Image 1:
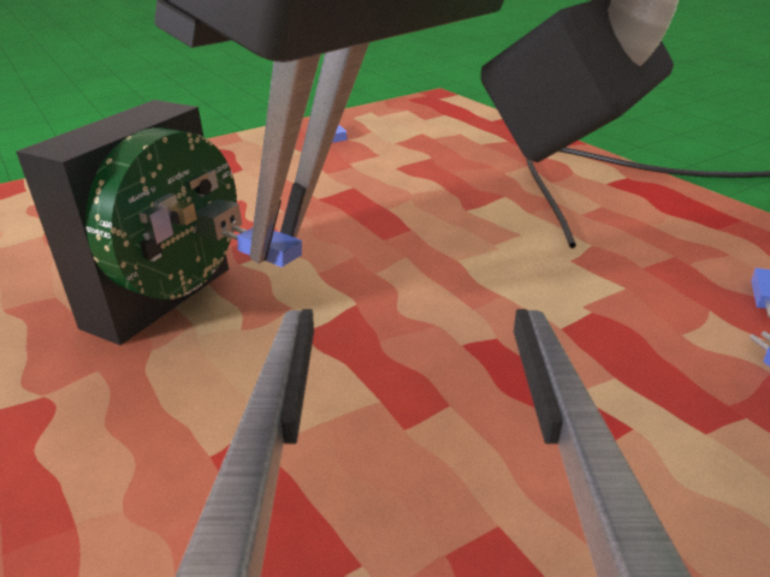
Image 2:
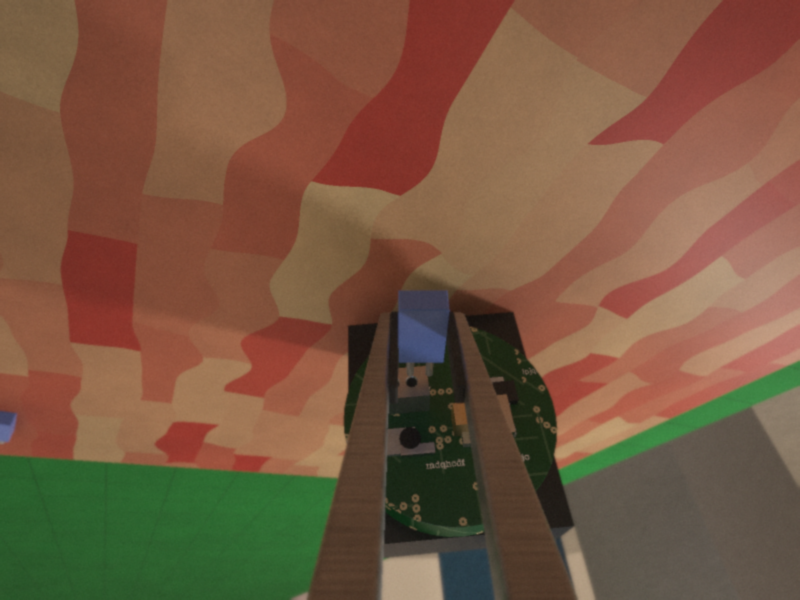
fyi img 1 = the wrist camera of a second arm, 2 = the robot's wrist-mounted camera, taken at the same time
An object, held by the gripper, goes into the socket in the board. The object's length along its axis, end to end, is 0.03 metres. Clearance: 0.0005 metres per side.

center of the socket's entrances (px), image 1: [228, 221]
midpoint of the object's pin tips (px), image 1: [227, 229]
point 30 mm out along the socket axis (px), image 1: [293, 237]
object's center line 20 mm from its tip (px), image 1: [270, 245]
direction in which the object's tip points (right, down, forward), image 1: [-0.85, -0.31, 0.42]
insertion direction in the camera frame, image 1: [-0.87, -0.24, 0.43]
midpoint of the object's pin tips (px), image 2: [419, 373]
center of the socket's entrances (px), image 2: [402, 382]
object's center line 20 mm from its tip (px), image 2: [422, 327]
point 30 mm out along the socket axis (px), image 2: [398, 320]
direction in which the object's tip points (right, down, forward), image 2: [0.00, 0.67, 0.74]
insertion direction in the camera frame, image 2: [0.03, 0.61, 0.79]
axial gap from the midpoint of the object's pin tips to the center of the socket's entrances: 3.7 mm
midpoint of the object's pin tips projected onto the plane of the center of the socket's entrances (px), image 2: [419, 379]
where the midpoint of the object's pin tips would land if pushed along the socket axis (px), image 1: [220, 227]
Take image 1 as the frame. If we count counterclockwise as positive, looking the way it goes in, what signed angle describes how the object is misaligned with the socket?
-4°
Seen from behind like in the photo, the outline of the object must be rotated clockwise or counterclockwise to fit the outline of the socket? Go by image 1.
counterclockwise
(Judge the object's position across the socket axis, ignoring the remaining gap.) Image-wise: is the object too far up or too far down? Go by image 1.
Too far down
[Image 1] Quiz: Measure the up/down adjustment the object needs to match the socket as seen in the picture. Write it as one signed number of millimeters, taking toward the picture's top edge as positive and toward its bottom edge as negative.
+3.0 mm
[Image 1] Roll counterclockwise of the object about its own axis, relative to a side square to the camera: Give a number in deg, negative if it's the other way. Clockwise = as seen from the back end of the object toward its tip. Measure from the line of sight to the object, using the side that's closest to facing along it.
34
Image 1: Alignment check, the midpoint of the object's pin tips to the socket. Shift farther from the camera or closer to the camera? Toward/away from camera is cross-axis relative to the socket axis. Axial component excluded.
farther
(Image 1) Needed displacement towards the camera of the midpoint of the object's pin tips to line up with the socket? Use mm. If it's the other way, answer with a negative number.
-3.7
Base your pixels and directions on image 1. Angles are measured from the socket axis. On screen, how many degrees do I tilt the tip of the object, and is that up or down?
5°, down
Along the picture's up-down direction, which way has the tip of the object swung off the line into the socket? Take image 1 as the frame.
Upward
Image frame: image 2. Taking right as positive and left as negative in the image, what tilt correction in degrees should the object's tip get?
2°
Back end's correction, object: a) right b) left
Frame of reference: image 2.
b
